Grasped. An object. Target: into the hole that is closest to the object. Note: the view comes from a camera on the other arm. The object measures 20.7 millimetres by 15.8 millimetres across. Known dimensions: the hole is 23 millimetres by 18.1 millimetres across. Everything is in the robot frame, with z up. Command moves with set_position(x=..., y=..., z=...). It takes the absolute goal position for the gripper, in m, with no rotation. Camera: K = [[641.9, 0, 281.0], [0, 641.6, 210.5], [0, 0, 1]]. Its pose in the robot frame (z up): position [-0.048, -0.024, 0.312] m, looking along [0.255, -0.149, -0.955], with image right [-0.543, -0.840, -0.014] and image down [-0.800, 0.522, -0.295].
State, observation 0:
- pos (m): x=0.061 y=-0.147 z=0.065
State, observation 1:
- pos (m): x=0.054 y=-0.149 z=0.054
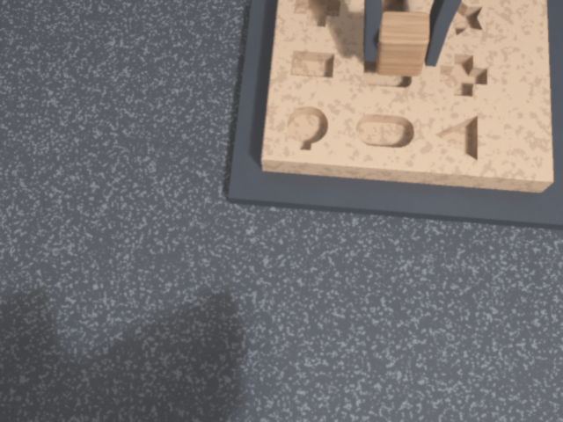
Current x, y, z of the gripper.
x=0.054 y=-0.149 z=0.054
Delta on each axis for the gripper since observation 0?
x=-0.007 y=-0.002 z=-0.011
